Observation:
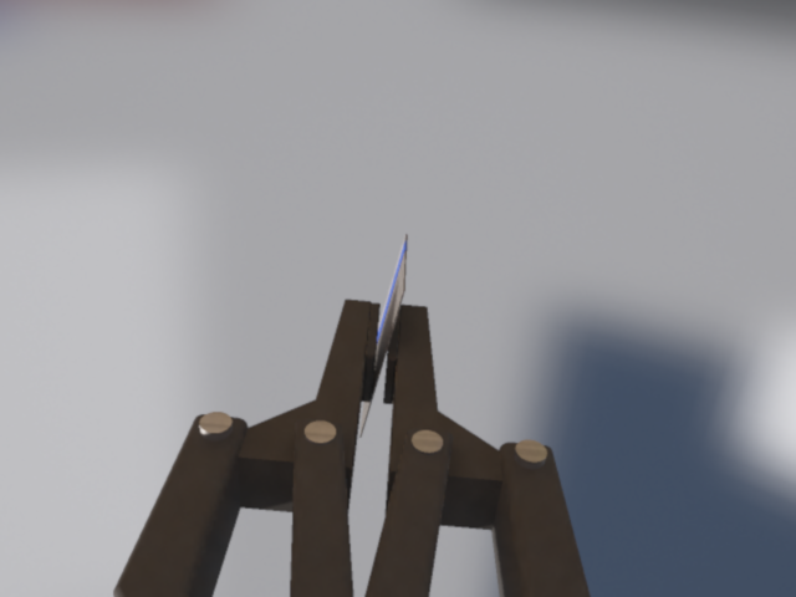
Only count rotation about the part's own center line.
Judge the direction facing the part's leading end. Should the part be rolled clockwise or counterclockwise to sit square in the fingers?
Clockwise
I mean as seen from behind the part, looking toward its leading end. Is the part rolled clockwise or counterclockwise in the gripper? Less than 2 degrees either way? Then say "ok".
Clockwise
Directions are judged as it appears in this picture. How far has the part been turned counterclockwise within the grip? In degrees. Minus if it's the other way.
-10
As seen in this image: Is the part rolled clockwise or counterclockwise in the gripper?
Clockwise
